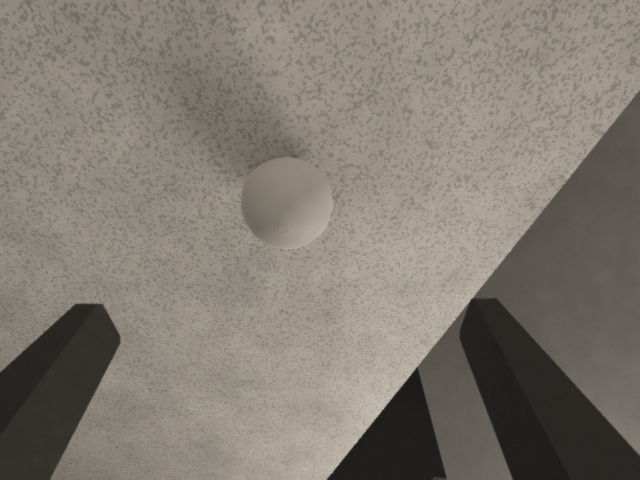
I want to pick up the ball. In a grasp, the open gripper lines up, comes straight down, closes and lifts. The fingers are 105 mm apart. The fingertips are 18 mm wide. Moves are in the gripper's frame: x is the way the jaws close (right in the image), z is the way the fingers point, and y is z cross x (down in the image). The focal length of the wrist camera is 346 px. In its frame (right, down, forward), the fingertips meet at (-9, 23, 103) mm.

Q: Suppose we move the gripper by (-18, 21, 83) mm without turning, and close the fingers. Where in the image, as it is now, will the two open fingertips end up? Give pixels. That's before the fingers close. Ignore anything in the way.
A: (168, 225) and (367, 223)

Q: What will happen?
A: It's held firmly, and lifts cleanly.
